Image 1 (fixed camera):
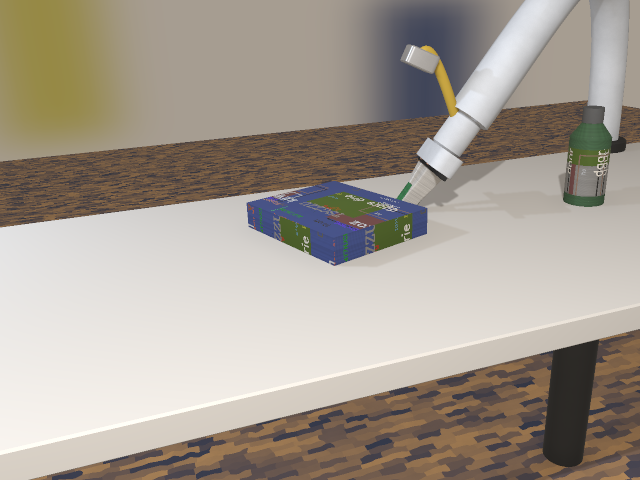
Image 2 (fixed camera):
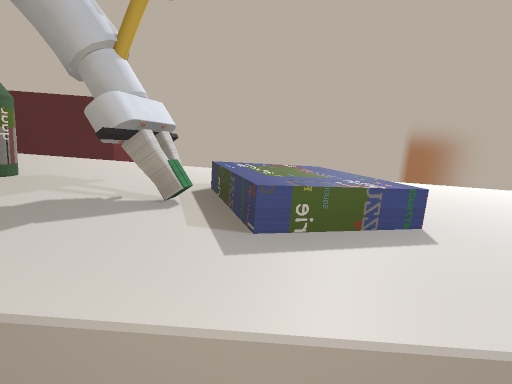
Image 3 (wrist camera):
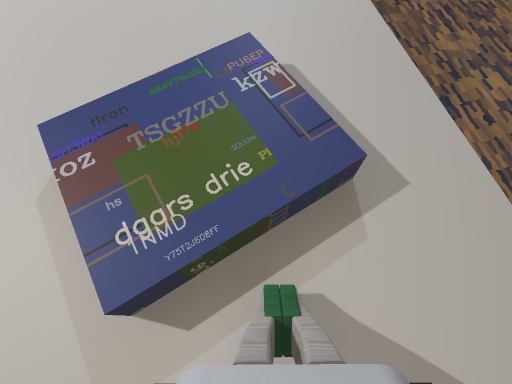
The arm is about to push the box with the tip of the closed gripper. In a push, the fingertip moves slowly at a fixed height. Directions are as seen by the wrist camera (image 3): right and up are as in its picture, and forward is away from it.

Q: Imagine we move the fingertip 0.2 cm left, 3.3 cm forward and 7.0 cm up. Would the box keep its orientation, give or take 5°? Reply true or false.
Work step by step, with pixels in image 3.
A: The push goes from (279, 302) to (273, 192).
In image 3, it goes mostly up.
The center of mass is at (199, 152). Projected to the push's height, it's at (201, 158).
The push's line passes right of the center of mass.
Pushing up, right of the center of mass, turns it counterclockwise.
Answer: false

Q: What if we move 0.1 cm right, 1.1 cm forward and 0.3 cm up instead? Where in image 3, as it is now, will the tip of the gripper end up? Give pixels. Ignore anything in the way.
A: (279, 292)

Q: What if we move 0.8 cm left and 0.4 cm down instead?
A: (265, 309)
